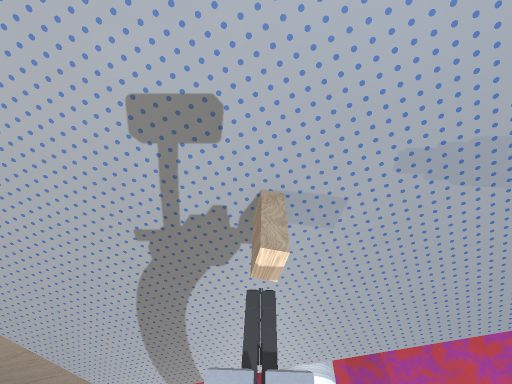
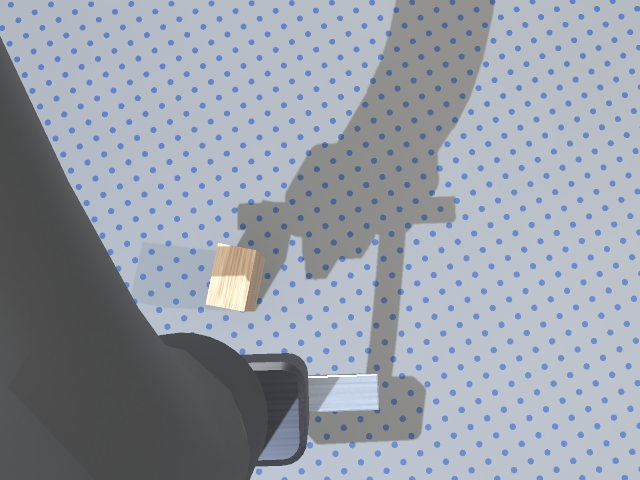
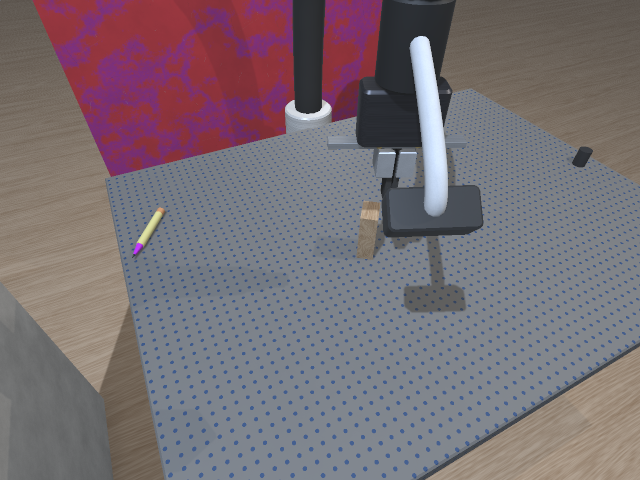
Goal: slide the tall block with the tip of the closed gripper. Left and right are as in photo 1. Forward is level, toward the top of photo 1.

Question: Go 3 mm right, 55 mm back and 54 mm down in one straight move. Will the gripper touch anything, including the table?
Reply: No.
